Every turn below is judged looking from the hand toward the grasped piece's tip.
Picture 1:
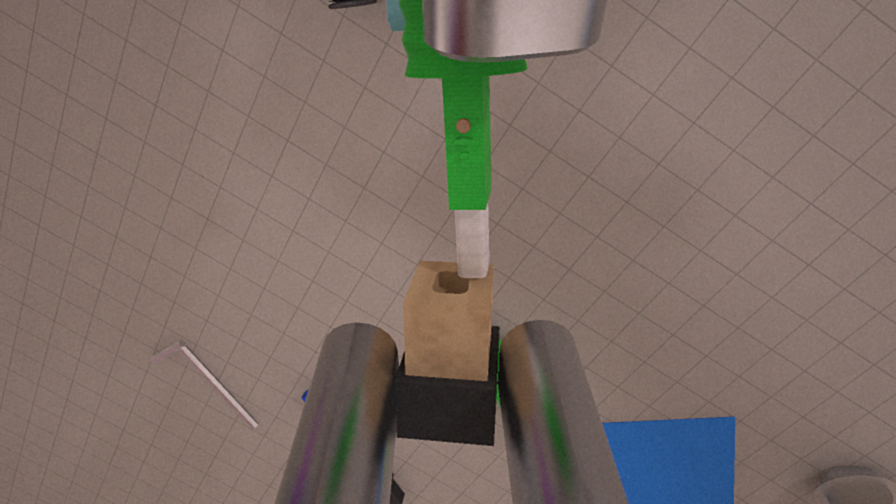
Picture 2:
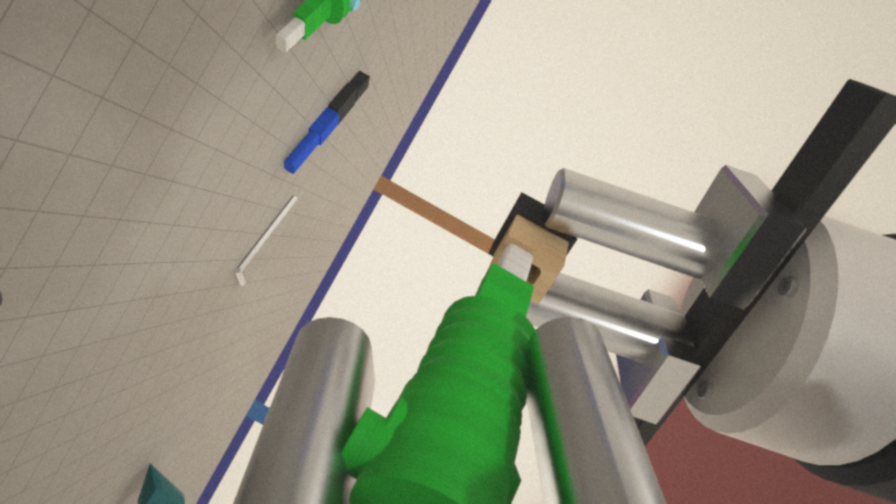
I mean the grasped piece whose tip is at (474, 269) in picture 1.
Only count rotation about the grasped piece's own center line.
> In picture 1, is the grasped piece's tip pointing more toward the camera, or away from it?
away
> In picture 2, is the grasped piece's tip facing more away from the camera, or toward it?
away
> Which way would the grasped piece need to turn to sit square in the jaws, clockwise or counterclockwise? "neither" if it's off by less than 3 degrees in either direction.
counterclockwise
